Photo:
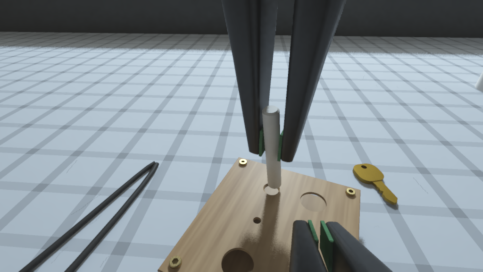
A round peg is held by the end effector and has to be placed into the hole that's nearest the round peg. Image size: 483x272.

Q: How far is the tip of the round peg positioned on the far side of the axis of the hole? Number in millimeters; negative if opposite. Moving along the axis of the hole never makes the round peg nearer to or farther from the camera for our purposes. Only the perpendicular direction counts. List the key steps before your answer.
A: Bottom at (274, 184), hole at (271, 188)
Gap along the axis ≈ 2.2 mm
Pushed straight in, it lands at (274, 187)
Its miss has a component of 2.1 px away from the camera
Scale that way ≈ 1.23 px/mm
Offset = 2.1 / 1.23 = 1.7 mm
=> 1.7
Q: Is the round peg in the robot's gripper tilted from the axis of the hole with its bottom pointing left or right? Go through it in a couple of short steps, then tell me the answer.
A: Bottom at (274, 184)
50 mm back along its center line: (271, 113)
If it were straight, that would be at (282, 106)
The difference has a component of 10.4 px left
At about 2.2 px/mm, that's 10.4 / 2.2 = 4.7 mm
Its back end leans asin(4.7 / 50) = 5° that way, so its bottom points right
=> Right
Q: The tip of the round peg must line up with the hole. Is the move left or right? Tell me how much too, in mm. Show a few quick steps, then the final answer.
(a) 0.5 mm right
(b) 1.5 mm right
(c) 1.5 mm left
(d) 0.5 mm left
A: Bottom at (274, 184), hole at (271, 188)
Gap along the axis ≈ 2.2 mm
Pushed straight in, it lands at (274, 187)
Its miss has a component of 2.6 px right
Scale that way ≈ 1.73 px/mm
Offset = 2.6 / 1.73 = 1.5 mm
=> c
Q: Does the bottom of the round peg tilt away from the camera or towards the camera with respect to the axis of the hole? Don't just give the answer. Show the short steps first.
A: Bottom at (274, 184)
50 mm back along its center line: (271, 113)
If it were straight, that would be at (282, 106)
The difference has a component of 6.7 px towards the camera
At about 0.99 px/mm, that's 6.7 / 0.99 = 6.8 mm
Its back end leans asin(6.8 / 50) = 8° that way, so its bottom points away from the camera
=> Away
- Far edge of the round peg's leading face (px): (274, 180)
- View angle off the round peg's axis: 39°
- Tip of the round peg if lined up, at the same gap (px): (271, 186)
